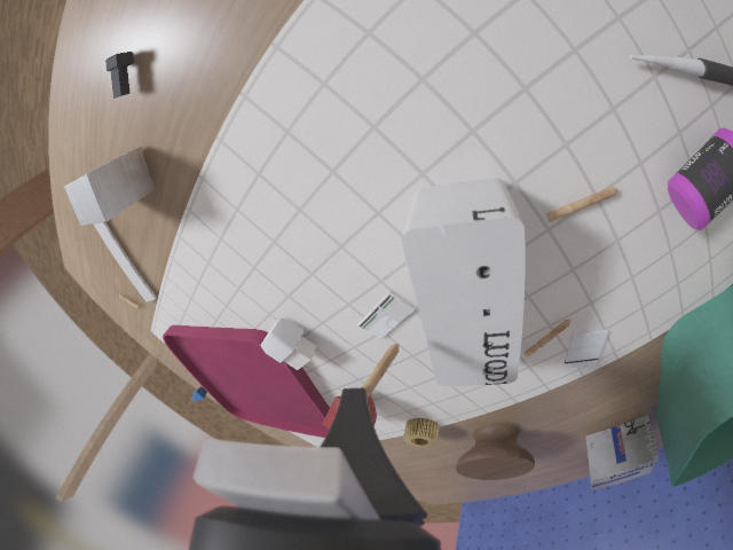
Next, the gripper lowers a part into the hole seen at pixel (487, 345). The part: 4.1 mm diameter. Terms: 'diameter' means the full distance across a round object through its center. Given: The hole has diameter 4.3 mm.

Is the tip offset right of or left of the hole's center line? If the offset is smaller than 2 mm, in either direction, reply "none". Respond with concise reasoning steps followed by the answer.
Tip at (397, 344), hole at (487, 345)
Gap along the axis ≈ 7.9 mm
Pushed straight in, it lands at (400, 329)
Its miss has a component of 88.5 px left
Scale that way ≈ 2.45 px/mm
Offset = 88.5 / 2.45 = 36.1 mm
Final answer: Left

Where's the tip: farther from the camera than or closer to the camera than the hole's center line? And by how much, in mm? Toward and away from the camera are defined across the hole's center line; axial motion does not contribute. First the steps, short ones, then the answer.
Tip at (397, 344), hole at (487, 345)
Gap along the axis ≈ 7.9 mm
Pushed straight in, it lands at (400, 329)
Its miss has a component of 10.5 px closer to the camera
Scale that way ≈ 1.64 px/mm
Offset = 10.5 / 1.64 = 6.4 mm
Final answer: 6.4 mm closer

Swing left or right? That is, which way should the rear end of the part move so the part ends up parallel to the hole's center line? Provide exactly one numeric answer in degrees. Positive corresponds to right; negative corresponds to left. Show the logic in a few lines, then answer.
Tip at (397, 344)
20 mm back along its center line: (371, 383)
If it were straight, that would be at (387, 387)
The difference has a component of 17.1 px left
At about 2.82 px/mm, that's 17.1 / 2.82 = 6.1 mm
Its rear end leans asin(6.1 / 20) = 18° that way, so its tip points right
Final answer: 18
